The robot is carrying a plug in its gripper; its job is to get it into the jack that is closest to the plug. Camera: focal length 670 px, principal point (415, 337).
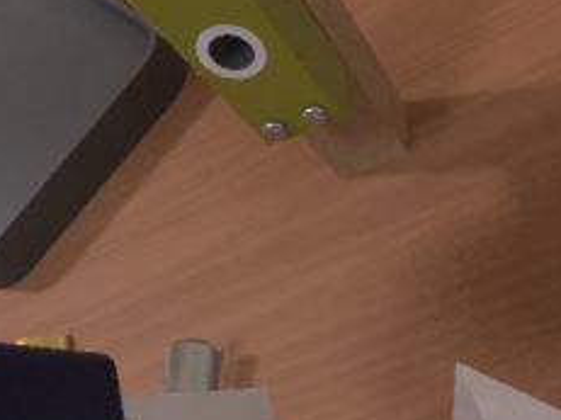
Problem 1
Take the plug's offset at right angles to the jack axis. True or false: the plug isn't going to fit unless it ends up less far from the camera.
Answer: True

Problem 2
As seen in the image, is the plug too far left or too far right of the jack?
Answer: Too far left
